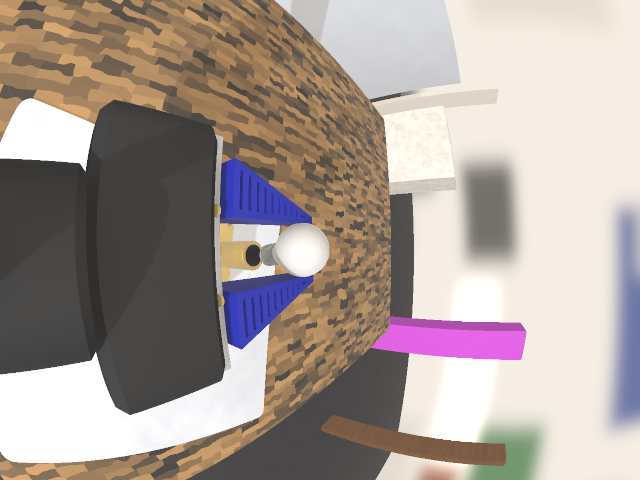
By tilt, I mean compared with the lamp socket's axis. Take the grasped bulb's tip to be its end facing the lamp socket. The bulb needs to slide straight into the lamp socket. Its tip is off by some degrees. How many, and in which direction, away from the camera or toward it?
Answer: 8 degrees, away from the camera.
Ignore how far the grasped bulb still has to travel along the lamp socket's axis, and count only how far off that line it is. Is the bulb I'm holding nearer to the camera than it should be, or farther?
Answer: It's farther than it should be.
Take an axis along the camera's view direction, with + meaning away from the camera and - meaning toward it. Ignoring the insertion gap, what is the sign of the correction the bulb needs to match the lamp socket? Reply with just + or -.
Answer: -
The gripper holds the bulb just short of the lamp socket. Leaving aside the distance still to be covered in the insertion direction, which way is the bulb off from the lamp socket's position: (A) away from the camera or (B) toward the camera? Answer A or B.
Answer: A
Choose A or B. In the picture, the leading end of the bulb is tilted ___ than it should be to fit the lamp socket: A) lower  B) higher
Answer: A
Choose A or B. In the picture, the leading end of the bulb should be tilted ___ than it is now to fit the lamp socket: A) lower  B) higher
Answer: B
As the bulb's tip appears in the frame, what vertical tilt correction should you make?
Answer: Tip tilted up
